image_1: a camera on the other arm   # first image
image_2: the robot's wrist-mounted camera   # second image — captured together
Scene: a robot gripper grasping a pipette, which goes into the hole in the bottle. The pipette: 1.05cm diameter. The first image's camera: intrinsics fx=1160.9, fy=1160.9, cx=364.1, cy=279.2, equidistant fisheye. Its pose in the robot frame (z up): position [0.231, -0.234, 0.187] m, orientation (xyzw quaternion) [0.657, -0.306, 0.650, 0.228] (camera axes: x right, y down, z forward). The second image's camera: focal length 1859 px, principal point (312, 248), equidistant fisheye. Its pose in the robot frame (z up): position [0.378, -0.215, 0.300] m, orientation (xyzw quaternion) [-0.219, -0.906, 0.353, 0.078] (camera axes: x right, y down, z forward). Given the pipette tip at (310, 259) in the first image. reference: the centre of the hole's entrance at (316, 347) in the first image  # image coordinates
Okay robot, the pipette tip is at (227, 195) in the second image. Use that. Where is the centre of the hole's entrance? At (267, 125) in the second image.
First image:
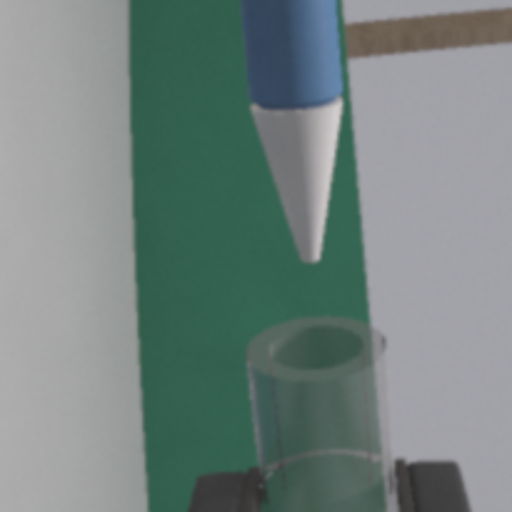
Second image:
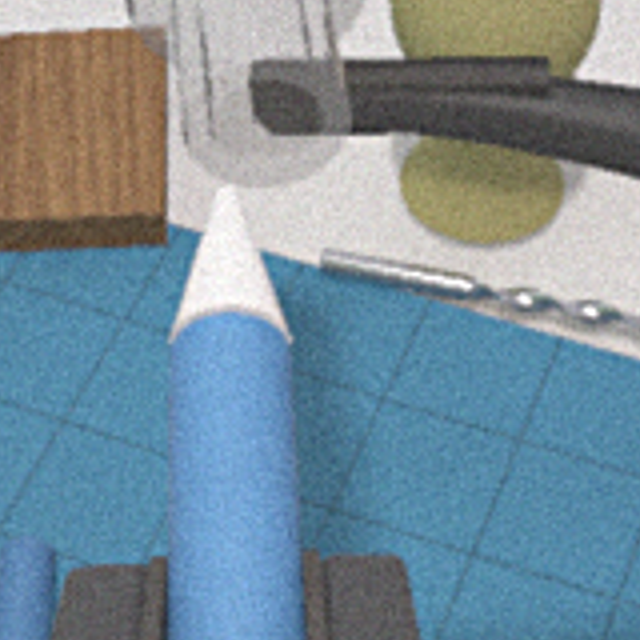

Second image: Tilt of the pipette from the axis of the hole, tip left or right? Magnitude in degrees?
right, 4°
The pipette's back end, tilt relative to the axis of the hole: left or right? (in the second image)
left
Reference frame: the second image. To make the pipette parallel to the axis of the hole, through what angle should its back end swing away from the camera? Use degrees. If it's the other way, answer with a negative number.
-1
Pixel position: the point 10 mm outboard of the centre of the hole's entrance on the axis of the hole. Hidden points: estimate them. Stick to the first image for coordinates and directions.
(310, 270)
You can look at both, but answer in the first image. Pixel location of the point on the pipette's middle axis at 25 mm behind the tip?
(292, 51)
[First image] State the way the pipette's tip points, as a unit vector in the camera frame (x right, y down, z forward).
[0.07, 0.94, 0.35]
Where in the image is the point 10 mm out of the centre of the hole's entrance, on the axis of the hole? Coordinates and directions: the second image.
(277, 193)
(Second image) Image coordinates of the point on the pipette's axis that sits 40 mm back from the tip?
(234, 541)
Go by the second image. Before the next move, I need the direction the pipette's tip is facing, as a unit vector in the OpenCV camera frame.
[-0.05, -0.71, 0.70]
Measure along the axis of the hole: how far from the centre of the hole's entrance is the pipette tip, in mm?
9 mm
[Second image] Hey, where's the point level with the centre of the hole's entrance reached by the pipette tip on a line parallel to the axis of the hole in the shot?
(219, 131)
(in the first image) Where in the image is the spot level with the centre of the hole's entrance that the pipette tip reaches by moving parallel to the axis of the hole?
(316, 329)
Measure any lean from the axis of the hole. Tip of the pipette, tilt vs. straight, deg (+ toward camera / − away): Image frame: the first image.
4°
